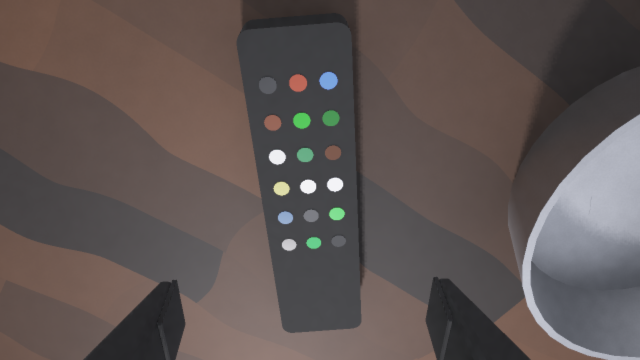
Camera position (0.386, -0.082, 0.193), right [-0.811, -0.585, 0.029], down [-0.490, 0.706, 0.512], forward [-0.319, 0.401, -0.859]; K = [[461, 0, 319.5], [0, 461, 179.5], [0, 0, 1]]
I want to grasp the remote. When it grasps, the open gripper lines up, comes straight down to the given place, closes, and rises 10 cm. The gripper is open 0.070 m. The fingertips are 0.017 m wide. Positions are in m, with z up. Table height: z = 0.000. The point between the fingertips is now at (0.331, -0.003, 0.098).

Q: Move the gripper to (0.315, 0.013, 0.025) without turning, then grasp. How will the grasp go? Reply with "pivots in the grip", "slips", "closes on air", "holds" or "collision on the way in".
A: closes on air

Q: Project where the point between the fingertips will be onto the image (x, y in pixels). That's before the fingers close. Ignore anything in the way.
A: (314, 215)

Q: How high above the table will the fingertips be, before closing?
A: 0.025 m
